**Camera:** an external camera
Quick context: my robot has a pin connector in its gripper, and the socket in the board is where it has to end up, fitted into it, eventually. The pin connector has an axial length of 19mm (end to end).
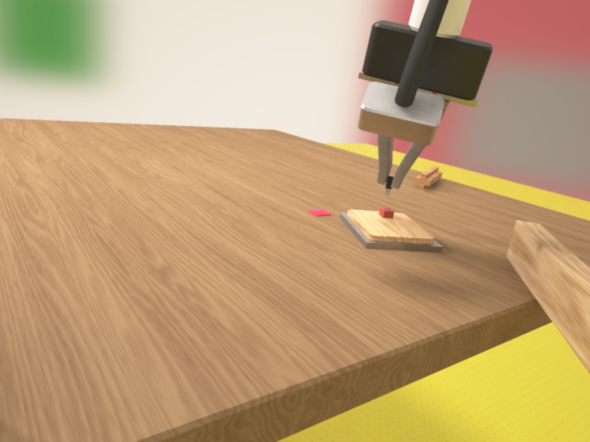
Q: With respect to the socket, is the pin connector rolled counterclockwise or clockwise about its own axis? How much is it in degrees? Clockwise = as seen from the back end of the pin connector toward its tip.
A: Hard to tell from this view: somewhere between 43° clockwise and 34° counterclockwise. I'd look again from closer, or from another side.

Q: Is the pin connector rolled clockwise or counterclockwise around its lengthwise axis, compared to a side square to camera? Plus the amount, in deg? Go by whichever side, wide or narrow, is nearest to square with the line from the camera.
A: Unclear from this view: probably between 51° clockwise and 26° counterclockwise. I'd look again from closer, or from another side.

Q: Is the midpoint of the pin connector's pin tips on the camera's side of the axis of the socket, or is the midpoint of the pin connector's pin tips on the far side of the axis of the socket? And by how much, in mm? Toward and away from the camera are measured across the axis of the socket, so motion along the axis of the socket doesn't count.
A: Hard to tell from this view: somewhere between 12.0 mm to the camera's side and 6.0 mm to the far side. A closer look or another angle would help.

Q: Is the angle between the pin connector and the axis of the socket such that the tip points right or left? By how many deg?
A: Left, 1°

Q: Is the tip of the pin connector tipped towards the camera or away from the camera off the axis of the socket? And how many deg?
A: Can't tell exactly from this view: somewhere between 35° towards and 6° away. I'd look again from closer, or from another side.

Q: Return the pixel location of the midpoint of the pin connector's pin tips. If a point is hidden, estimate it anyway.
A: [387, 194]

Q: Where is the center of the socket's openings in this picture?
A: [387, 209]

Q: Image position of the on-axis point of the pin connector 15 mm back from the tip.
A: [390, 180]

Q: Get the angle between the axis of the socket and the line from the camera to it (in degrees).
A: 76°

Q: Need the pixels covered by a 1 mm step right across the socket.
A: 1.0

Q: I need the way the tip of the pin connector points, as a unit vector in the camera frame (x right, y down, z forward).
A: [-0.15, 0.95, 0.29]

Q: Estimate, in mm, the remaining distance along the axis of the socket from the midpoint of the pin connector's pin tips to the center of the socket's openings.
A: 14.8 mm

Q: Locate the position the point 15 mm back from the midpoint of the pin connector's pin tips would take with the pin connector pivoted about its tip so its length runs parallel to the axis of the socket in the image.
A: [390, 180]

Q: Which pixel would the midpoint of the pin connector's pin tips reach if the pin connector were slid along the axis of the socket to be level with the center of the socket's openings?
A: [384, 208]
